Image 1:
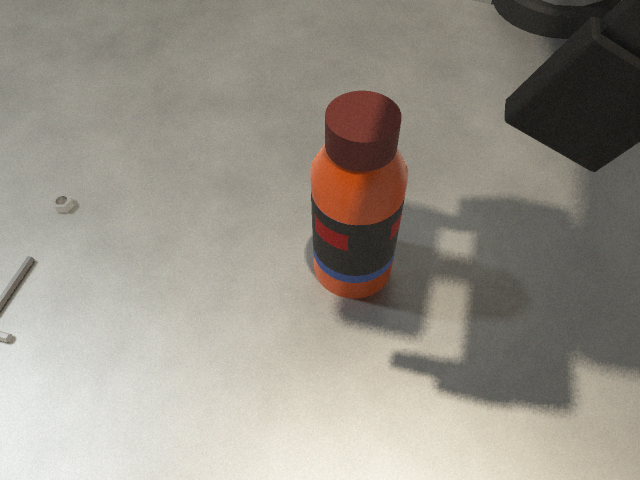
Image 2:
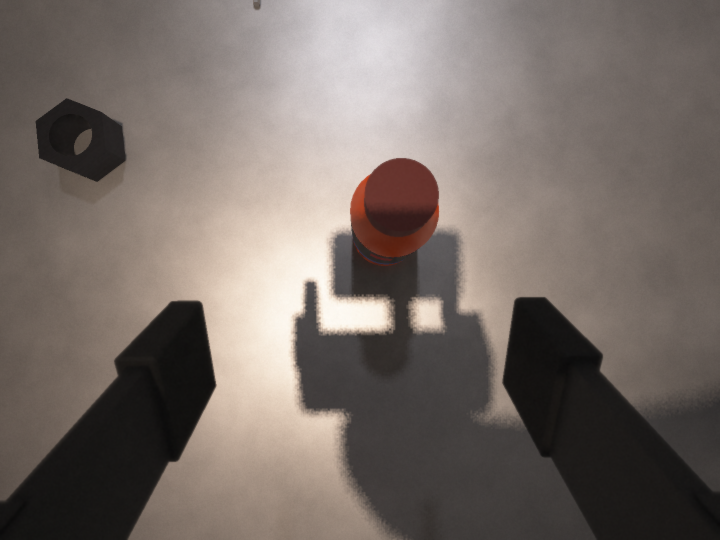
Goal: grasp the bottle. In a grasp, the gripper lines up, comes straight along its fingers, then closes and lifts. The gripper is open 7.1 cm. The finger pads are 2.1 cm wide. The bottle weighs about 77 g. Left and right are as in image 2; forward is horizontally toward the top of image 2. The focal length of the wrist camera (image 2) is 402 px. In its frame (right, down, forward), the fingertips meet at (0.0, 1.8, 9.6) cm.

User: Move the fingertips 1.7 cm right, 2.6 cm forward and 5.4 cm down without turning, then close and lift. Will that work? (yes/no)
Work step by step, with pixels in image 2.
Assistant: Open fingertips: (310, 258) and (498, 256)
Their height above the table: 9.8 cm
Way in: clear.
Between the pads: nothing. They close 0.3 cm short of it.
Answer: no
